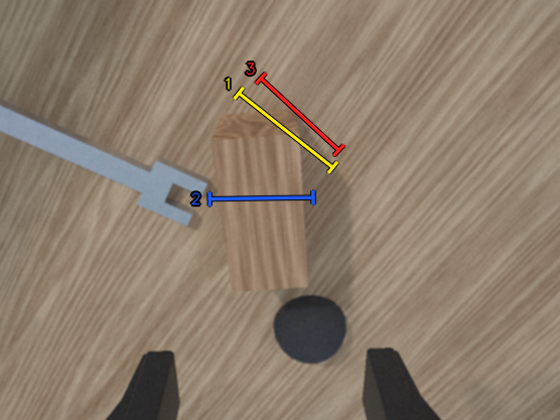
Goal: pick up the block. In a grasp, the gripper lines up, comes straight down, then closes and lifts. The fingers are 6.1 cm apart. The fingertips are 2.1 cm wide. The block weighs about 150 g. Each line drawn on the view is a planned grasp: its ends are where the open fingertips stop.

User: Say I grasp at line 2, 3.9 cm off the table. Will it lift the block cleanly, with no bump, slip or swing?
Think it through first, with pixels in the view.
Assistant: Open fingertips: (209, 199) and (313, 197)
Way in: clear.
The fingers overlap it by 1.8 cm from their tips.
Width at the pads: 4.6 cm
Once gripped, the pads press on it head-on.
Weight: about 150 g
Center of mass: (263, 198), 0.5 cm horizontally from the middle of where it's gripped
The pads can hold that.
Answer: Yes
